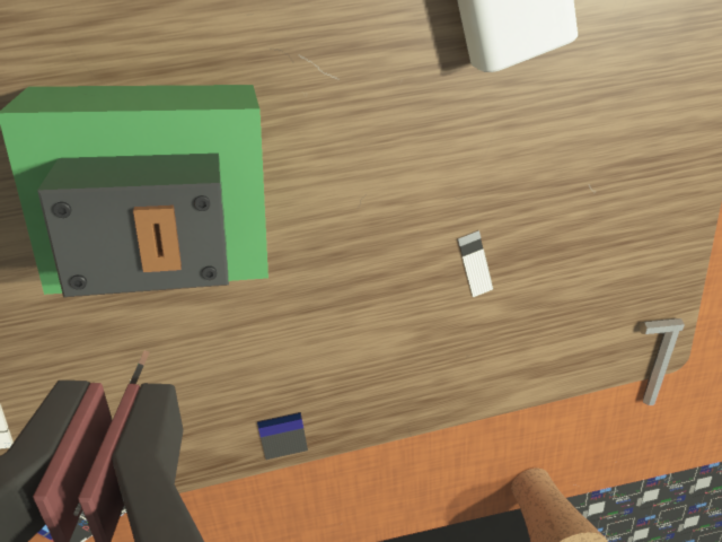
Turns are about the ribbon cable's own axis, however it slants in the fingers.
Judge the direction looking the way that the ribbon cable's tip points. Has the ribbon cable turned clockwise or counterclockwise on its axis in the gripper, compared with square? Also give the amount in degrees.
clockwise, 26 degrees

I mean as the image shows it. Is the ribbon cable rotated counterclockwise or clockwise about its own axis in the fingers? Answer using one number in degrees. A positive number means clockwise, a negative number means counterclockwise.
26
